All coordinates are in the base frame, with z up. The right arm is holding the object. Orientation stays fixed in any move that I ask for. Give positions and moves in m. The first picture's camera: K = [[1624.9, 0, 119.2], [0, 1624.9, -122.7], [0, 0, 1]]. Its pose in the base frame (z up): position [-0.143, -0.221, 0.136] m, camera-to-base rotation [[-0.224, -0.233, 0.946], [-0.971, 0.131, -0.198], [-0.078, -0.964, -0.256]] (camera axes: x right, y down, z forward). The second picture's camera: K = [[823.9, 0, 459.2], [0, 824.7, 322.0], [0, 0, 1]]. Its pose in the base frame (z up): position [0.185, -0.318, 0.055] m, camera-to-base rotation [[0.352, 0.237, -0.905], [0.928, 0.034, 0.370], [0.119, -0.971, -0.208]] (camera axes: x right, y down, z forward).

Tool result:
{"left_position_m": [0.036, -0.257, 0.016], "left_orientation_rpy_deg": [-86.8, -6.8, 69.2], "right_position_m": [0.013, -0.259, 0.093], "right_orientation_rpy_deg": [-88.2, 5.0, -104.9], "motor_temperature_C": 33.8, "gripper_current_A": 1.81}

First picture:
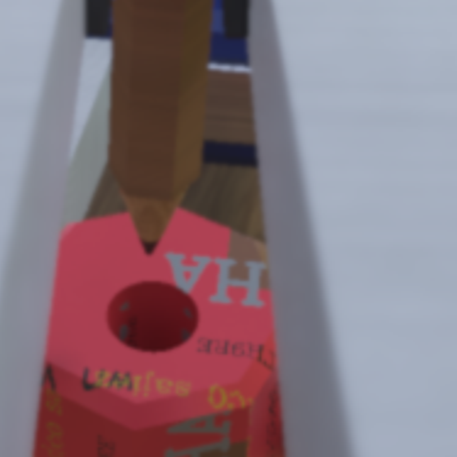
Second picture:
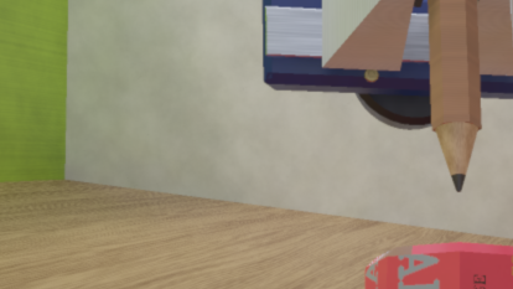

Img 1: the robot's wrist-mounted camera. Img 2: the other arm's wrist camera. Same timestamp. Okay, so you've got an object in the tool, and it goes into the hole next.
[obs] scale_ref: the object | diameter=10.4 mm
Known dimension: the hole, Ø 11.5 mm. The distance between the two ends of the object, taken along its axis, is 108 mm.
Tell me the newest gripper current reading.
1.81 A
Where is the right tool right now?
[0.013, -0.259, 0.093]
